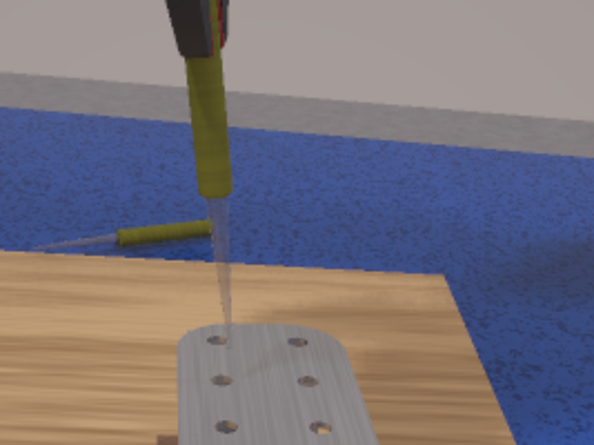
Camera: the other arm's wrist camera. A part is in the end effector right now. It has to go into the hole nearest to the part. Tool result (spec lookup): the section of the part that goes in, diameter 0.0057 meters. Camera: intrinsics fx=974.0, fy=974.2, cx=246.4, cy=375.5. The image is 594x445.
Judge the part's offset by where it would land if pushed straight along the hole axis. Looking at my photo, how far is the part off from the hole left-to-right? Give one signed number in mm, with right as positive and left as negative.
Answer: +2.1 mm
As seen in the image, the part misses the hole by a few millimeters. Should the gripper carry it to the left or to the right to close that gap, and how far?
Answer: To the left, 2.1 mm
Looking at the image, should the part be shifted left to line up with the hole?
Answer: Yes
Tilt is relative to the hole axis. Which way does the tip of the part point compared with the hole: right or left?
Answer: Right
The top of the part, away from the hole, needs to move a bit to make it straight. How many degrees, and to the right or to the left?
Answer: 8° to the right
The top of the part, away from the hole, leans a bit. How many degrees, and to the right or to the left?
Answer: 8° to the left
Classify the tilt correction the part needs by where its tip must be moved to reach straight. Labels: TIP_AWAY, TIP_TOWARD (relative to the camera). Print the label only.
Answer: TIP_AWAY
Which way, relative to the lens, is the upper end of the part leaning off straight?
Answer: Away from the lens
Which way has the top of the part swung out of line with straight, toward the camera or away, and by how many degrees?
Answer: Away from the camera, 2°
